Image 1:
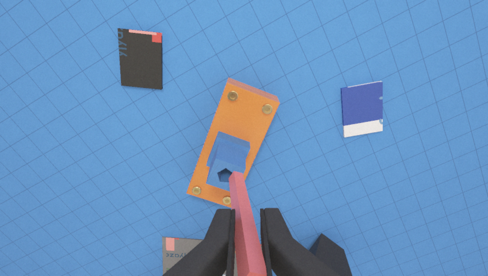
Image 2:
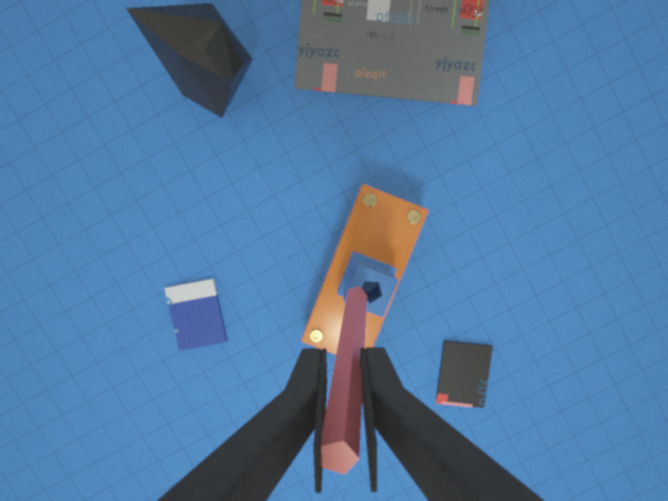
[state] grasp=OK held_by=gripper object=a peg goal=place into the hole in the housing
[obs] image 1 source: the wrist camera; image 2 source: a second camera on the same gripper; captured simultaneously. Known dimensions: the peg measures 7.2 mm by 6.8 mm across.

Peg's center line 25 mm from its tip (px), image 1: [240, 198]

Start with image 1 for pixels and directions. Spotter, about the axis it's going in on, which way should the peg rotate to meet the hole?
Clockwise

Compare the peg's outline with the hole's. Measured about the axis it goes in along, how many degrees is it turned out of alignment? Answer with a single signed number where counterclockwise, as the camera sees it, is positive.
+23 degrees
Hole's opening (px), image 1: [225, 176]
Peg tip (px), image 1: [236, 177]
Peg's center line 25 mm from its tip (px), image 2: [352, 327]
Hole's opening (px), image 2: [371, 291]
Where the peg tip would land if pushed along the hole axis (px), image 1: [236, 174]

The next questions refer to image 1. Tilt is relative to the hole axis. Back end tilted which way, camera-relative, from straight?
Toward the camera.
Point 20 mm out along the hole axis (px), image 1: [222, 199]
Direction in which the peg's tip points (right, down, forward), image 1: [-0.08, -0.20, 0.98]
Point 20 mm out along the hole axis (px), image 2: [376, 303]

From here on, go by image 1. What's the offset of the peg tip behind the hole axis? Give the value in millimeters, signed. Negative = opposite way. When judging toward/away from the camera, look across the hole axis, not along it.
-1.4

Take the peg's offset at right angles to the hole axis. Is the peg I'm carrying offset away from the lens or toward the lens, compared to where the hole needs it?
It's offset toward the lens.
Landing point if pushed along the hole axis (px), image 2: [356, 293]

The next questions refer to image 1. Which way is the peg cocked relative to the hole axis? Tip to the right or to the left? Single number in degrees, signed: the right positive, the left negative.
-4

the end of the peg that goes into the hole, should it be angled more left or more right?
right
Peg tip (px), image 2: [356, 295]

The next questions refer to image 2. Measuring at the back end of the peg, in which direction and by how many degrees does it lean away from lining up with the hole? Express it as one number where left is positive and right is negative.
+5°

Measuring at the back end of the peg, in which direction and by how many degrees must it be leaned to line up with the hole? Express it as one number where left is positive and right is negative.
-5°
